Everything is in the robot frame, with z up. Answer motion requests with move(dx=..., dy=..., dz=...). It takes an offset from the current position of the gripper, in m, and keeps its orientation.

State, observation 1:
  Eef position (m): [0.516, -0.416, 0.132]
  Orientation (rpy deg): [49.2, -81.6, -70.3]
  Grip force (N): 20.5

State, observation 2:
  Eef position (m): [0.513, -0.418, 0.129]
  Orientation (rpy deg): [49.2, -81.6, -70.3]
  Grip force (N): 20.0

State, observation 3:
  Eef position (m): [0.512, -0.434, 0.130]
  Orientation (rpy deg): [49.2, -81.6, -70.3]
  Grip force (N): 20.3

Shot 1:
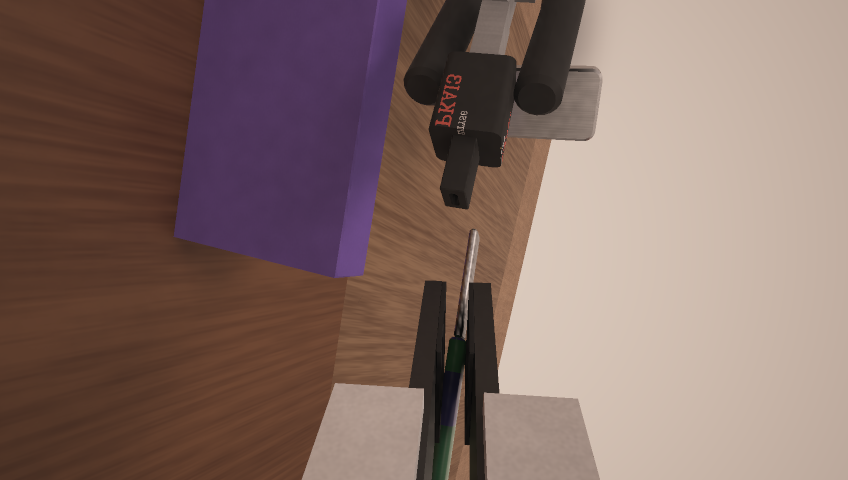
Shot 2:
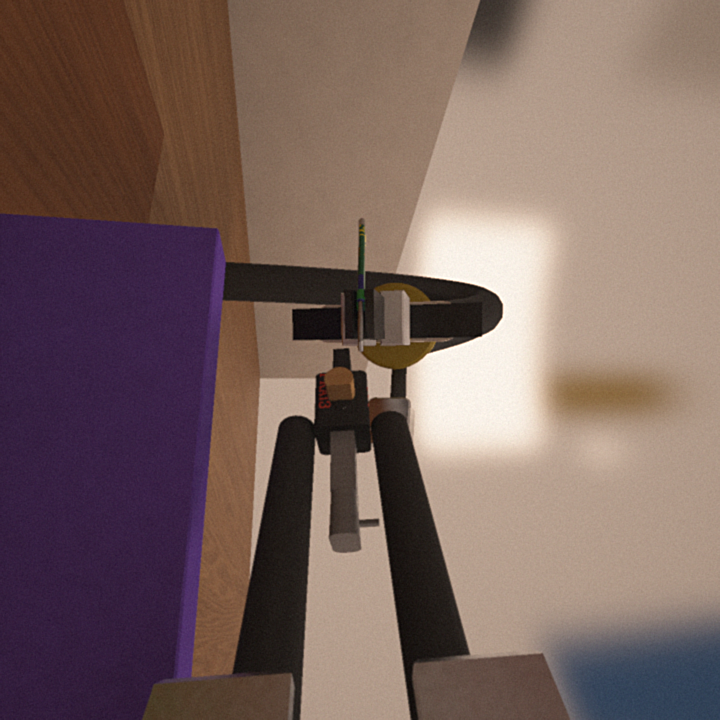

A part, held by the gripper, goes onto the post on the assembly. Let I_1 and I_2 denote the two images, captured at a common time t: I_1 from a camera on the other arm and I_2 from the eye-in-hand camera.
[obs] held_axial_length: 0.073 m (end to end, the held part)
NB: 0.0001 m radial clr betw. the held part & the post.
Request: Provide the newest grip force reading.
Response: 20.3 N
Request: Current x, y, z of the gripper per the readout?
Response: [0.512, -0.434, 0.130]
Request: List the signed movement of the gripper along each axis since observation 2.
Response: [-0.001, -0.016, 0.001]
